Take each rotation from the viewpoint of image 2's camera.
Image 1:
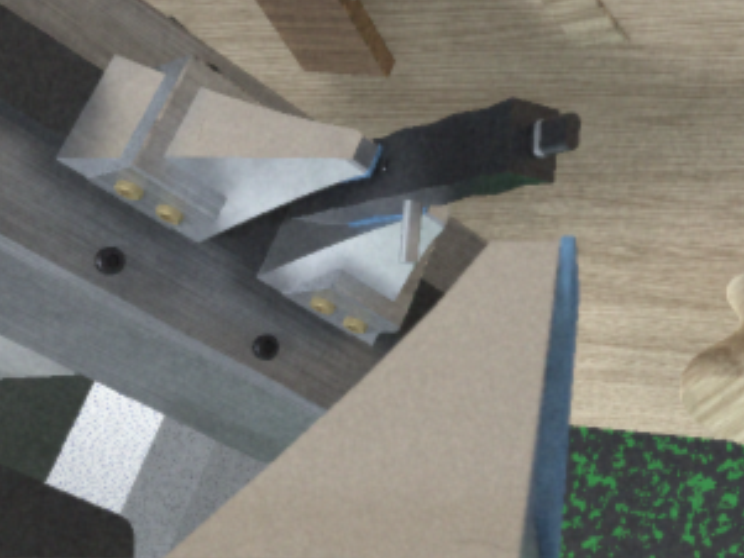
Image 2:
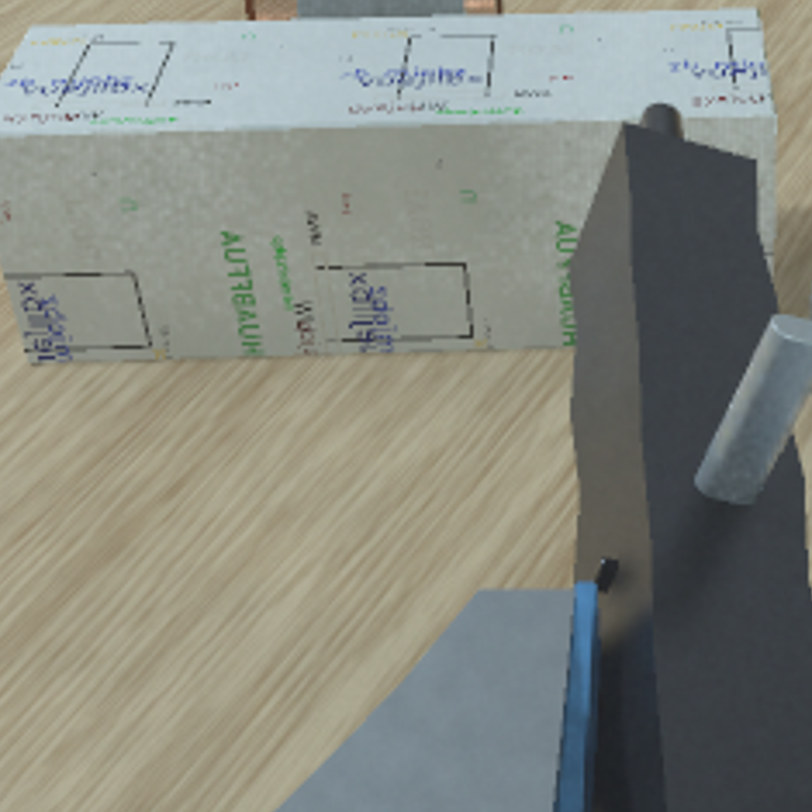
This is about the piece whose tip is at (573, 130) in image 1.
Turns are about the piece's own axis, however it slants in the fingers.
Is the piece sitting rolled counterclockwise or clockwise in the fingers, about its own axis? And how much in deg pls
clockwise, 20°
